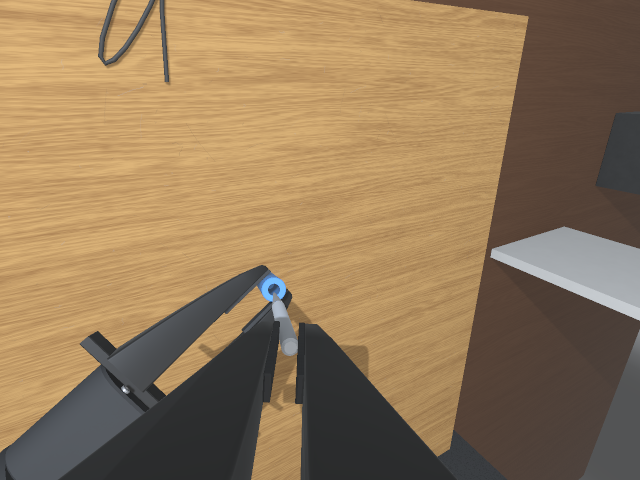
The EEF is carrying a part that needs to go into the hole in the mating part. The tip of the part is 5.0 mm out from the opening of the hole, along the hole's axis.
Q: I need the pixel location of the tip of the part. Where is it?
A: [274, 293]

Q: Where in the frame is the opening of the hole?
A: [274, 289]

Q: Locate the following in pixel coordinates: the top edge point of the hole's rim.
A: [274, 283]

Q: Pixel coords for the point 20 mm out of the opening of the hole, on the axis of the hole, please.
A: [278, 294]

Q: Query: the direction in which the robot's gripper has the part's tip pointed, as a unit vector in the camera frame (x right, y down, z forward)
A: [-0.18, -0.07, 0.98]

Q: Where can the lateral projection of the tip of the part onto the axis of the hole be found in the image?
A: [274, 290]

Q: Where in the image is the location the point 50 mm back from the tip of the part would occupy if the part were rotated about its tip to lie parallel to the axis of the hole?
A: [286, 307]

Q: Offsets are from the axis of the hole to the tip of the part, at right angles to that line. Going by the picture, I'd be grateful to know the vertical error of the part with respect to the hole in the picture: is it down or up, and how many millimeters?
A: Down, 1.6 mm

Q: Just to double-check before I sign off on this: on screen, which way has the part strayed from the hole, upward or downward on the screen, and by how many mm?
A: Downward, 1.6 mm

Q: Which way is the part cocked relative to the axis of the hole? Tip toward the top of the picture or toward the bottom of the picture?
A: up
